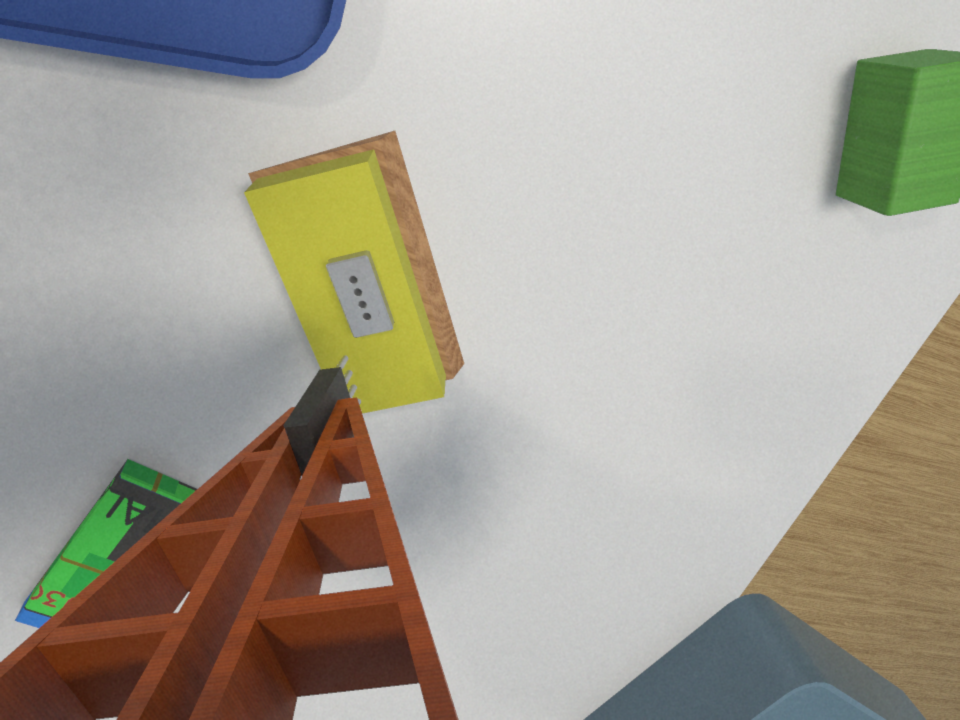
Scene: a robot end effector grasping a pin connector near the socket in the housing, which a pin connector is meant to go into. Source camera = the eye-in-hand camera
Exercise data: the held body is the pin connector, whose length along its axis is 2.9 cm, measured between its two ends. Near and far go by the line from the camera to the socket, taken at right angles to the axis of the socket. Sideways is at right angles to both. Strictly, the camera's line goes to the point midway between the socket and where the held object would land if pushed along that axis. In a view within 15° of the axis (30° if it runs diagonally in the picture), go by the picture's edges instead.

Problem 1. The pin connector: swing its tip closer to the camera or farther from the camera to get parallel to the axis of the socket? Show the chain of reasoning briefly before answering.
Tip at (351, 380)
20 mm back along its center line: (323, 432)
If it were straight, that would be at (334, 440)
The difference has a component of 3.7 px closer to the camera
At about 4.19 px/mm, that's 3.7 / 4.19 = 0.9 mm
Its rear end leans asin(0.9 / 20) = 3° that way, so its tip points farther from the camera
So: Closer
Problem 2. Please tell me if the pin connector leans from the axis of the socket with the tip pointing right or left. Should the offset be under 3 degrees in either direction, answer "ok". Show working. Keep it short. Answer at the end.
Tip at (351, 380)
20 mm back along its center line: (323, 432)
If it were straight, that would be at (334, 440)
The difference has a component of 12.7 px left
At about 5.49 px/mm, that's 12.7 / 5.49 = 2.3 mm
Its rear end leans asin(2.3 / 20) = 7° that way, so its tip points right
So: Right
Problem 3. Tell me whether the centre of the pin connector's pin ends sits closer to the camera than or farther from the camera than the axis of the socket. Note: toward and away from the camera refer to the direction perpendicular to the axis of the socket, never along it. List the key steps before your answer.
Tip at (351, 380), socket at (360, 298)
Gap along the axis ≈ 31.1 mm
Pushed straight in, it lands at (371, 311)
Its miss has a component of 9.0 px farther from the camera
Scale that way ≈ 3.5 px/mm
Offset = 9.0 / 3.5 = 2.6 mm
So: Farther
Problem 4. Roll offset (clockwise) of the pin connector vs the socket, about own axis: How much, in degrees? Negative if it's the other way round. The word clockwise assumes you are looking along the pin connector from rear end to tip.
3
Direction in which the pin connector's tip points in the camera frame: [0.09, -0.45, 0.89]
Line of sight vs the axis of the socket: 28 degrees
